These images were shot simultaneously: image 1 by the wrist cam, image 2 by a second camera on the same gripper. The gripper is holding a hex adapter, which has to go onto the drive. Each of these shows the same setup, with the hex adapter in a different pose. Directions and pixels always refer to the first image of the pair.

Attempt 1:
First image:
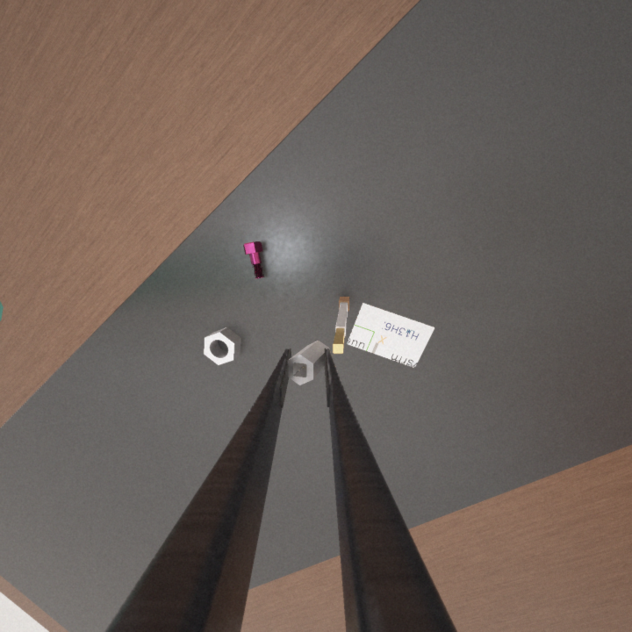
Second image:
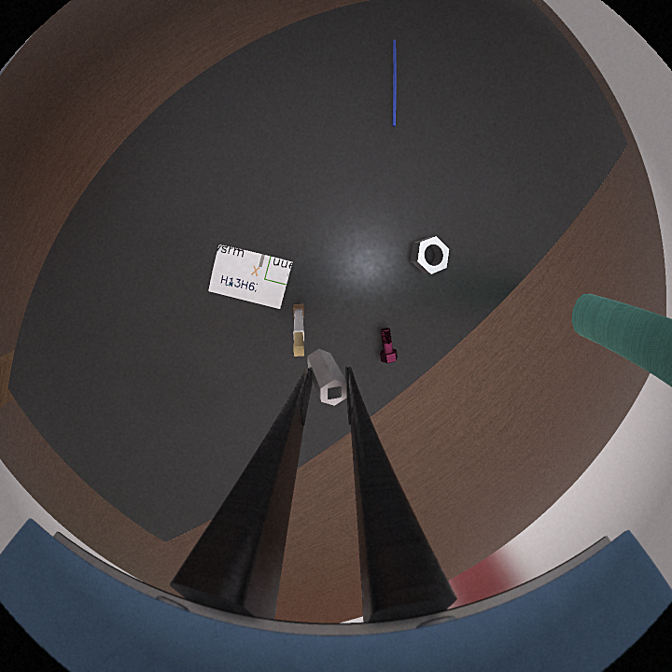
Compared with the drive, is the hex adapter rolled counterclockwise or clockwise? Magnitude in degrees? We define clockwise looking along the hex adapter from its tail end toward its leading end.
0°

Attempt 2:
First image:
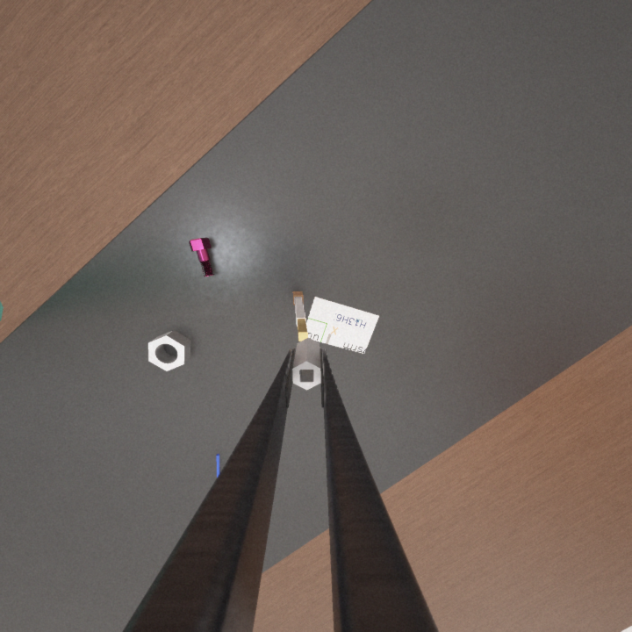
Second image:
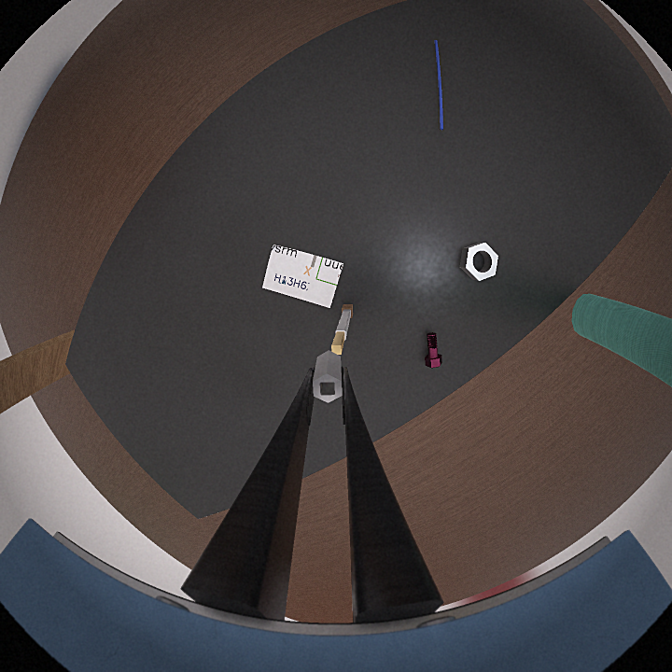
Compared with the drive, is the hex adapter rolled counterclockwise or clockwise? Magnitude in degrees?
0°

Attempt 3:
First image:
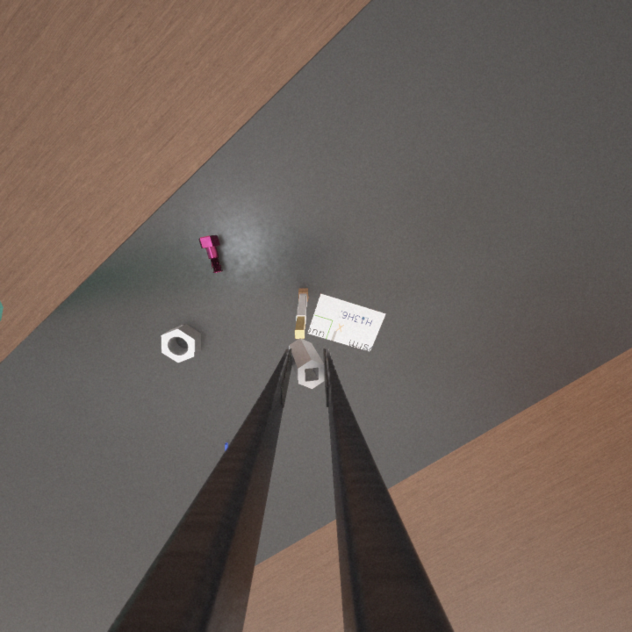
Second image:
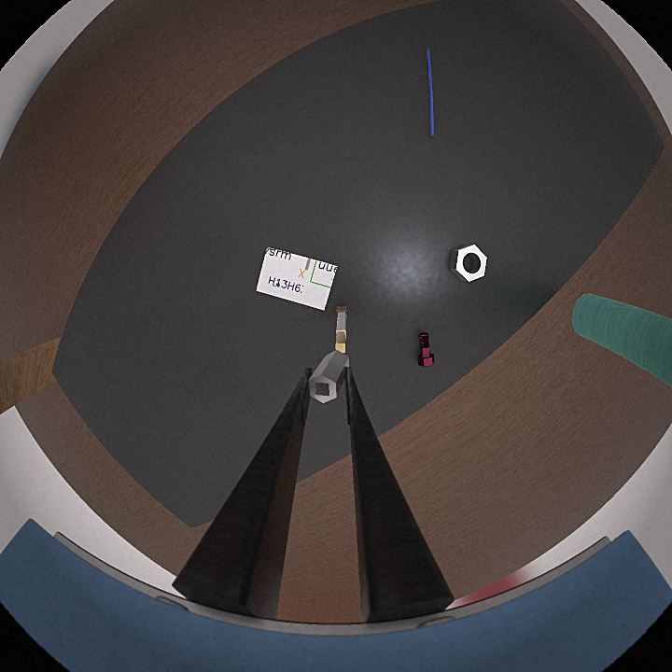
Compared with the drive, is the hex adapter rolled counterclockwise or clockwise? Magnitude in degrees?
0°

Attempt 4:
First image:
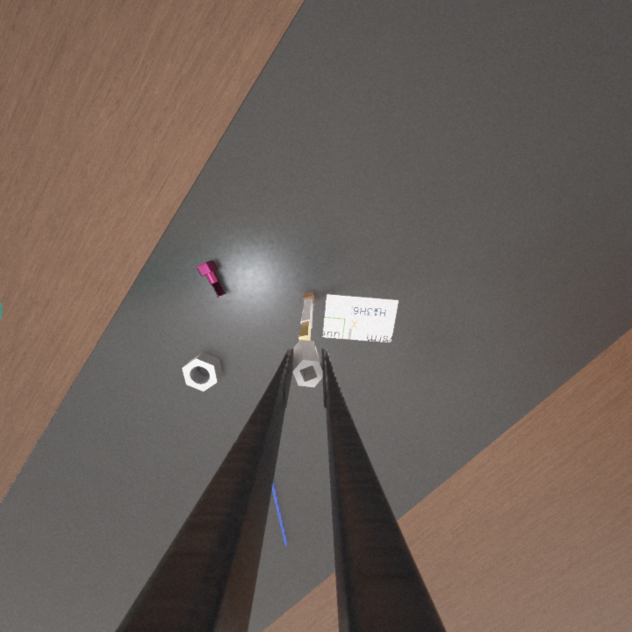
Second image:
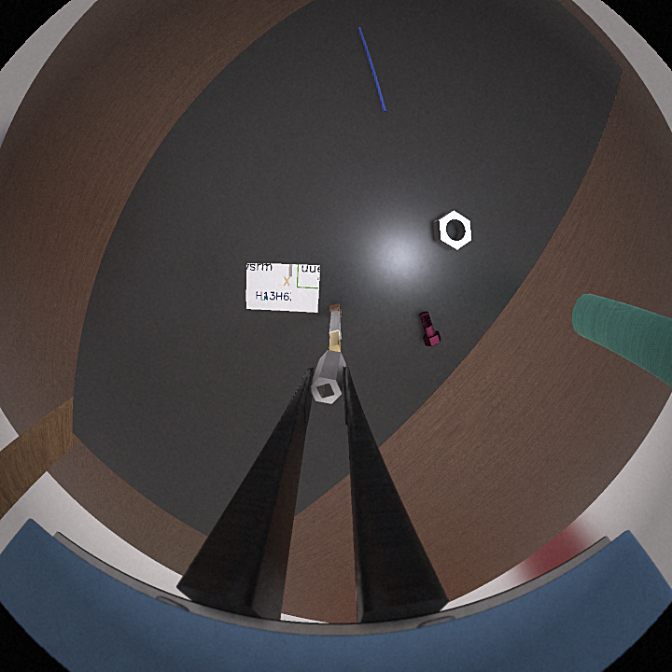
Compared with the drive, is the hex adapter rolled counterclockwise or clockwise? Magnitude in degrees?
Counterclockwise, 7°

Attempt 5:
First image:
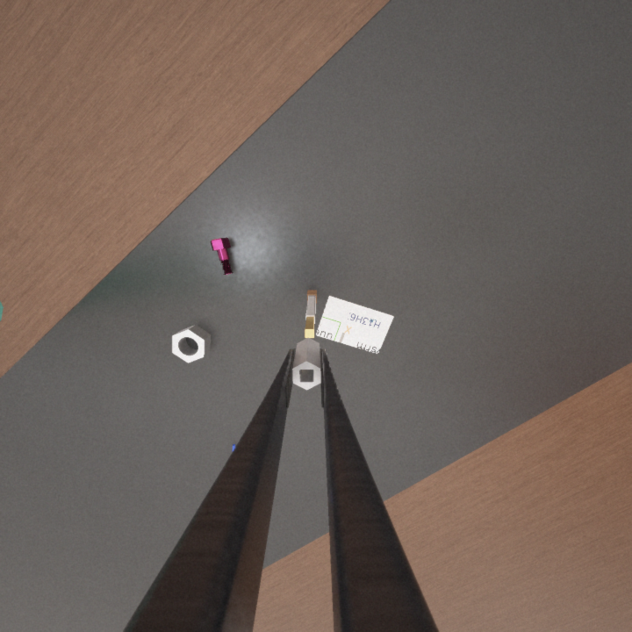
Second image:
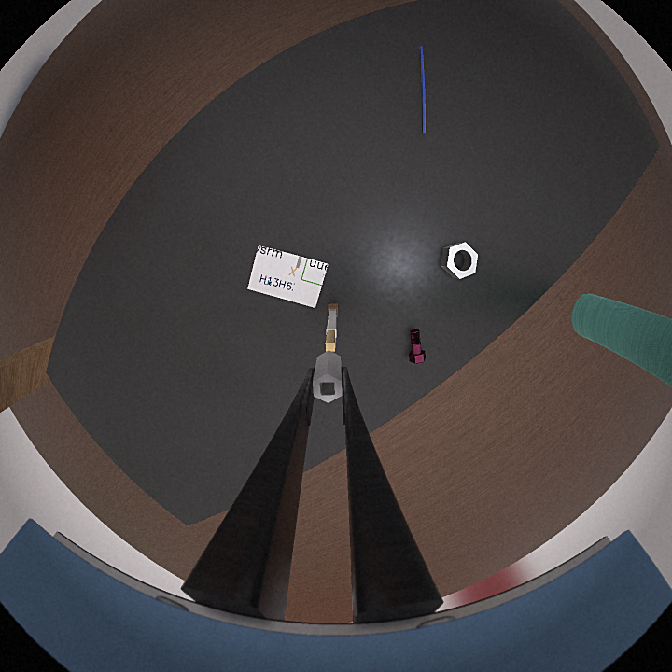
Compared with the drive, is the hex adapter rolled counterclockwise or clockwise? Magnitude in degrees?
0°

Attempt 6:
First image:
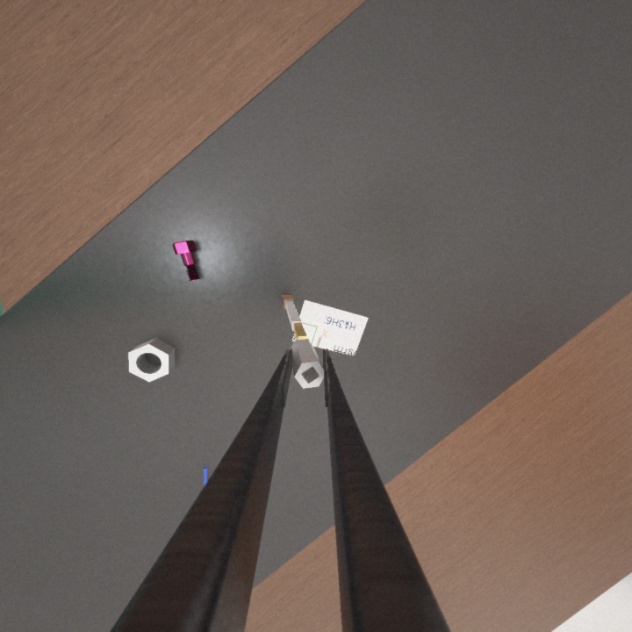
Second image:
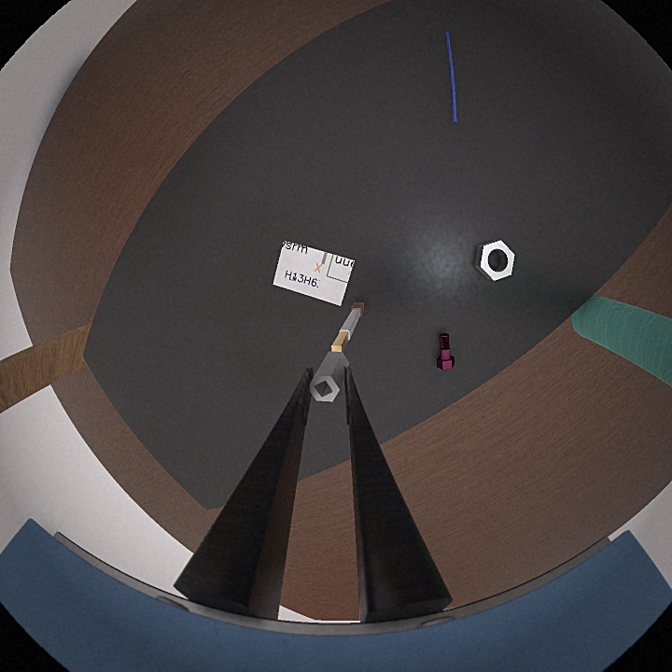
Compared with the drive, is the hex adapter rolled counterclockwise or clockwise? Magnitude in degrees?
Counterclockwise, 31°
